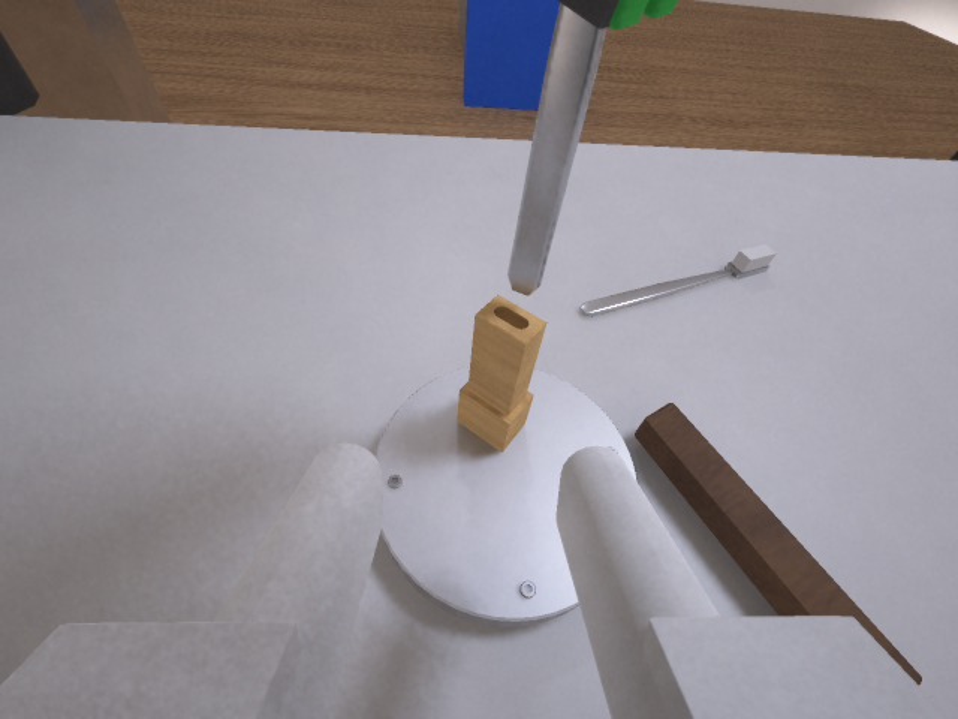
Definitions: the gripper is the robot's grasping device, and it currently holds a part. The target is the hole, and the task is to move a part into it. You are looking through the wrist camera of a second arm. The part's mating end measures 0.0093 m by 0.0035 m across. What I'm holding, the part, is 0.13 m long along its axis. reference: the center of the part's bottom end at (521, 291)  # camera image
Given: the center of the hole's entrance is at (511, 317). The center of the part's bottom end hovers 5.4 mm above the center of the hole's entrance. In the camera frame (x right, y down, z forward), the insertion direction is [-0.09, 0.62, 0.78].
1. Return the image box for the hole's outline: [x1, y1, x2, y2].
[494, 306, 528, 329]
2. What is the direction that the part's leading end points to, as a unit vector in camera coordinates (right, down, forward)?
[-0.12, 0.66, 0.74]
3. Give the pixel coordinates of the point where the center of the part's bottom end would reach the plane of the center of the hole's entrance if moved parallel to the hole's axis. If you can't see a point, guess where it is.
(518, 305)
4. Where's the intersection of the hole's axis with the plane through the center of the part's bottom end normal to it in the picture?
(514, 302)
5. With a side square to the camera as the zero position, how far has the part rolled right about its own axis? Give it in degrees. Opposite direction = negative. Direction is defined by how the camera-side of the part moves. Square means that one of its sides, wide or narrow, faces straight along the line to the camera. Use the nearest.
-13
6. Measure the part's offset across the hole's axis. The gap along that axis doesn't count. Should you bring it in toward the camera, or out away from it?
In toward the camera
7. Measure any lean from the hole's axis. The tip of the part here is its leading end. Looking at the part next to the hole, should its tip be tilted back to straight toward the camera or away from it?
Its tip should be tilted back away from the camera.
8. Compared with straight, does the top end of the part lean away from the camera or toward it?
away
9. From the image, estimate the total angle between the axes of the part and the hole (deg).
4°
